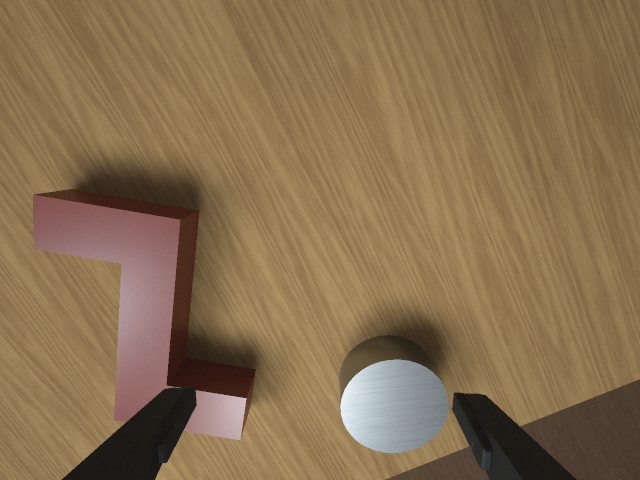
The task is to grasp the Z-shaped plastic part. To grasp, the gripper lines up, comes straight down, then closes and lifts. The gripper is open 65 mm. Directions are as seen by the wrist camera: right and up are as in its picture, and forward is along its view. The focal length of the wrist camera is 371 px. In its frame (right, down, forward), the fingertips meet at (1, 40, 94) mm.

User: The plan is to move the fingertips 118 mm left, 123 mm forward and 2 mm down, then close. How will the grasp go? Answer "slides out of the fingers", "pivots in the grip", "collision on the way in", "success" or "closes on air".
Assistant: collision on the way in

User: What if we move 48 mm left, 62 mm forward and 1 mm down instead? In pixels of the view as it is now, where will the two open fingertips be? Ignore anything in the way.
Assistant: (131, 337) and (284, 339)

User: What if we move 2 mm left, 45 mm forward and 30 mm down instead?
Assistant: (231, 426) and (405, 429)

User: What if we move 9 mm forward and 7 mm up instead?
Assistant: (207, 356) and (441, 360)

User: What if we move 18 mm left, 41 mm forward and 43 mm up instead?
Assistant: (184, 231) and (362, 233)
